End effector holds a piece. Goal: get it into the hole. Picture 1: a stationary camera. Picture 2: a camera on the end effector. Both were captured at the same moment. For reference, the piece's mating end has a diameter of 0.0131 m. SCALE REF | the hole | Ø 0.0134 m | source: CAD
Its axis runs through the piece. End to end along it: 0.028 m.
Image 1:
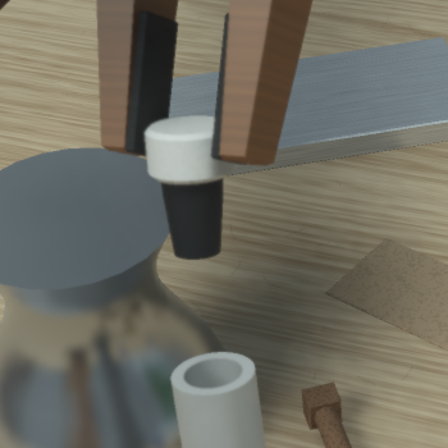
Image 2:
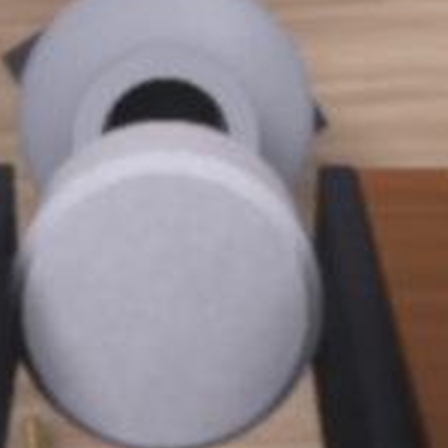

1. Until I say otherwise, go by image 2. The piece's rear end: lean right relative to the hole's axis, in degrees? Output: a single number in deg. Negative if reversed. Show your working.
Tip at [165, 188]
20 mm back along its center line: [165, 266]
If it were straight, that would be at [166, 227]
The difference has a component of 1.2 px left
At about 15.63 px/mm, that's 1.2 / 15.63 = 0.1 mm
Its rear end leans asin(0.1 / 20) = 0° that way
Final answer: 0

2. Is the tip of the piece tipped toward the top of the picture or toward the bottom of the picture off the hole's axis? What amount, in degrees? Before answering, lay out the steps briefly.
Tip at [165, 188]
20 mm back along its center line: [165, 266]
If it were straight, that would be at [166, 227]
The difference has a component of 40.0 px toward the bottom of the picture
At about 15.71 px/mm, that's 40.0 / 15.71 = 2.5 mm
Its rear end leans asin(2.5 / 20) = 7° that way, so its tip points toward the top of the picture
Final answer: Up, 7°

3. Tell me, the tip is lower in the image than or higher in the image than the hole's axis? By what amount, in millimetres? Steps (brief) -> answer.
Tip at [165, 188], hole at [165, 142]
Gap along the axis ≈ 29.8 mm
Pushed straight in, it lands at [165, 152]
Its miss has a component of 10.2 px toward the bottom of the picture
Scale that way ≈ 9.78 px/mm
Offset = 10.2 / 9.78 = 1.0 mm
Final answer: Lower, 1.0 mm
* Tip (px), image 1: [197, 252]
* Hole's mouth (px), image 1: [213, 373]
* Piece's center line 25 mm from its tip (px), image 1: [189, 140]
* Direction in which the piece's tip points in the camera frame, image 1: [0.05, 0.94, 0.33]
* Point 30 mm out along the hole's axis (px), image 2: [166, 175]
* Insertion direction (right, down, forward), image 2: [0.01, 0.03, 1.00]
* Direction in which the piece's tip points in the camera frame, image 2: [0.01, -0.10, 0.99]
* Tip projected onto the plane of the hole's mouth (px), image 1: [215, 370]
